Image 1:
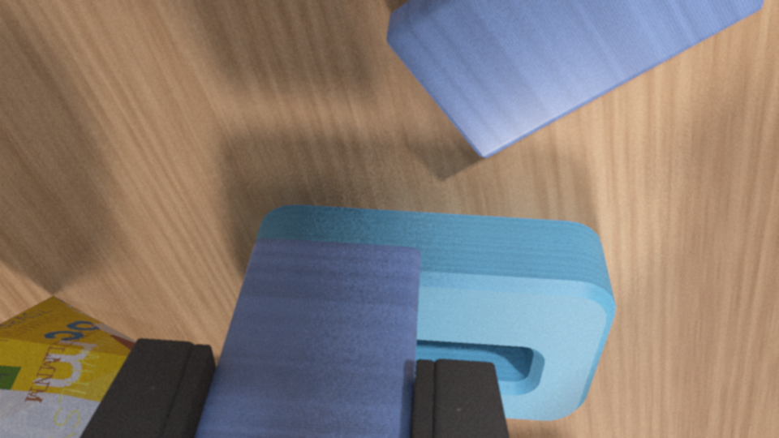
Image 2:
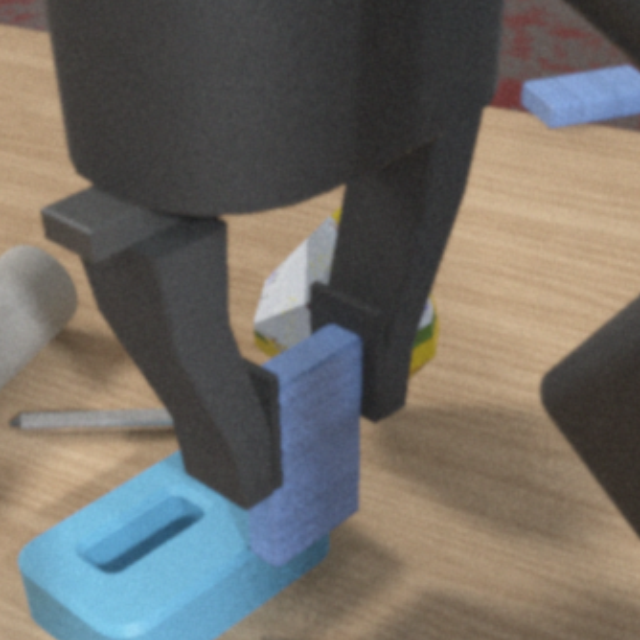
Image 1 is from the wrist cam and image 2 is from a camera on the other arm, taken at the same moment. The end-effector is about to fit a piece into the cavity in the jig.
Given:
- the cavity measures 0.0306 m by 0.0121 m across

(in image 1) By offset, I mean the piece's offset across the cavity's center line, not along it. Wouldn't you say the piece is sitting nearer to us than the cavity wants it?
Yes
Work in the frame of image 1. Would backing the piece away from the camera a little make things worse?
No
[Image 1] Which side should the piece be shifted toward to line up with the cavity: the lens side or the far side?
the far side
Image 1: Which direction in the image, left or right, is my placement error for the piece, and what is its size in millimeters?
Left, 23.1 mm
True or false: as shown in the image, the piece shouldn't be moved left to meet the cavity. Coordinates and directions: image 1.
True
